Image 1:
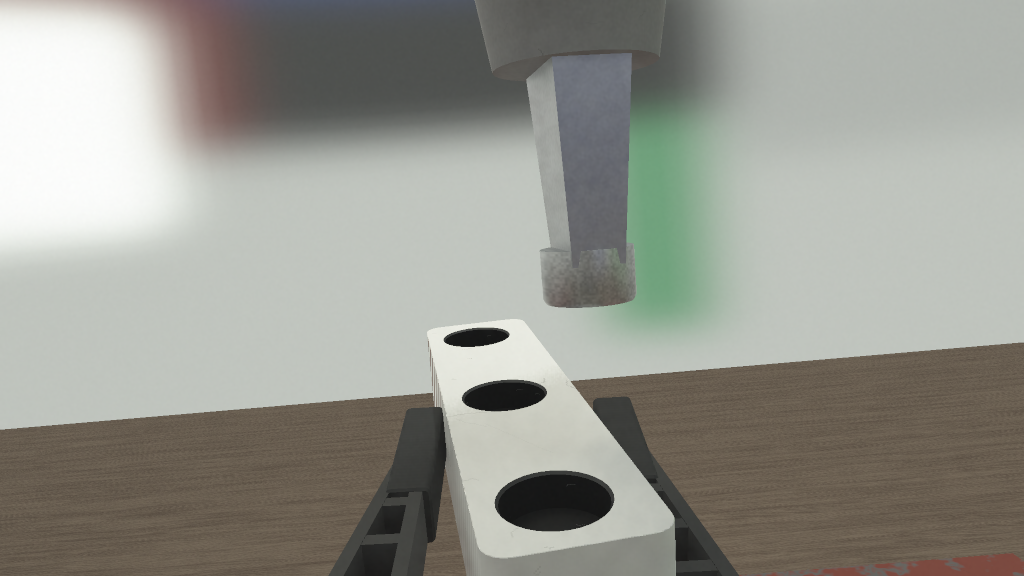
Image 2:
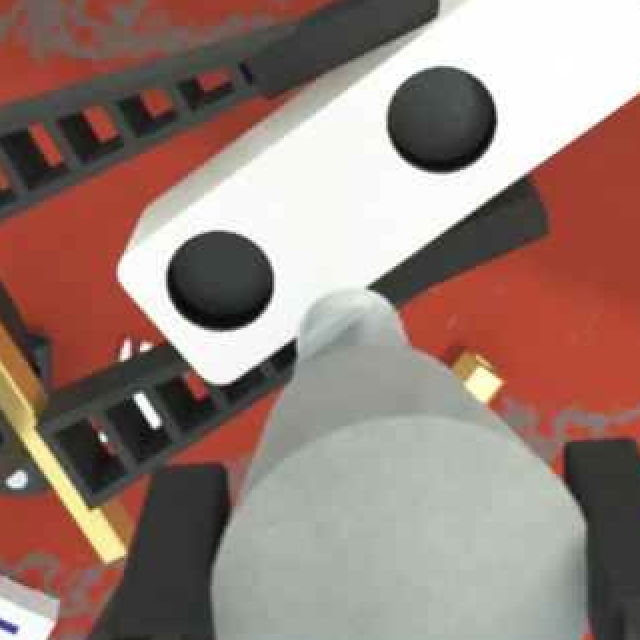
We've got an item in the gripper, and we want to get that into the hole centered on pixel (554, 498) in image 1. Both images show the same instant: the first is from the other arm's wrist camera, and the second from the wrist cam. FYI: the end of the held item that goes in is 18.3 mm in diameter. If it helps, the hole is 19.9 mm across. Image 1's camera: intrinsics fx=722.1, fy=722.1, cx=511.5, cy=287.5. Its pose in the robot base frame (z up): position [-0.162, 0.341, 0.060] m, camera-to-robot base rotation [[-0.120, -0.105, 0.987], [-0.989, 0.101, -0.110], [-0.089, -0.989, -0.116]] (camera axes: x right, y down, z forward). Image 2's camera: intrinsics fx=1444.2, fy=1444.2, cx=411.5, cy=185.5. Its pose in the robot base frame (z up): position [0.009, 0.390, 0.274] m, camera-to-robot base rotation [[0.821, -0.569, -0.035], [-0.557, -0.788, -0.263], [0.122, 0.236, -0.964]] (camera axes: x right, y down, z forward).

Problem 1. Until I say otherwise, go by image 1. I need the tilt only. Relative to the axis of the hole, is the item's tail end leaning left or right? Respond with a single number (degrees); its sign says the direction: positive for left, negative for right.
0.6
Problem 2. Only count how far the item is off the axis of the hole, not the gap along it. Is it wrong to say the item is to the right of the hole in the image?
No
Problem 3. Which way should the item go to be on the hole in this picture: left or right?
left
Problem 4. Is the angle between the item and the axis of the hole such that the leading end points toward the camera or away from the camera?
toward
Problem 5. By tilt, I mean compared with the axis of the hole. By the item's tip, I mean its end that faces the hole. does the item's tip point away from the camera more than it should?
no
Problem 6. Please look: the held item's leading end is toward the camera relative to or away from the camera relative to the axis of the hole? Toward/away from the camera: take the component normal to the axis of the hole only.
away
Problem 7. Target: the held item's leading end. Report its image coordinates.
(589, 300)
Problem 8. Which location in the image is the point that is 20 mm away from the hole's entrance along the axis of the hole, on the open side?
(547, 391)
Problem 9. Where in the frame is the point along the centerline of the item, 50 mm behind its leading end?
(573, 38)
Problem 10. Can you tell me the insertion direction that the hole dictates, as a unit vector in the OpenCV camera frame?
[0.07, 0.97, 0.22]
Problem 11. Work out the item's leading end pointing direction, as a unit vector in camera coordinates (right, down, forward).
[0.08, 0.99, 0.13]
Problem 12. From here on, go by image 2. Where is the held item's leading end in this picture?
(349, 336)
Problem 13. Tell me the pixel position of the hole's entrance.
(220, 281)
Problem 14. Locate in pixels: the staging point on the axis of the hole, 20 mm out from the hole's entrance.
(210, 322)
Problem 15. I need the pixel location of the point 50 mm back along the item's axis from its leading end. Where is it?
(377, 463)
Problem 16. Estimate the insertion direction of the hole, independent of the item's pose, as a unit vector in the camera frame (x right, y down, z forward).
[-0.04, -0.30, 0.95]
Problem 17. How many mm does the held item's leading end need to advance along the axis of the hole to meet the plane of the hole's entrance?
29.6 mm
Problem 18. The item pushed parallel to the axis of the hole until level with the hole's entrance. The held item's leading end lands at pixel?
(350, 274)
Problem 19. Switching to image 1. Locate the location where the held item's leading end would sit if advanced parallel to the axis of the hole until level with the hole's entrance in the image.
(596, 439)
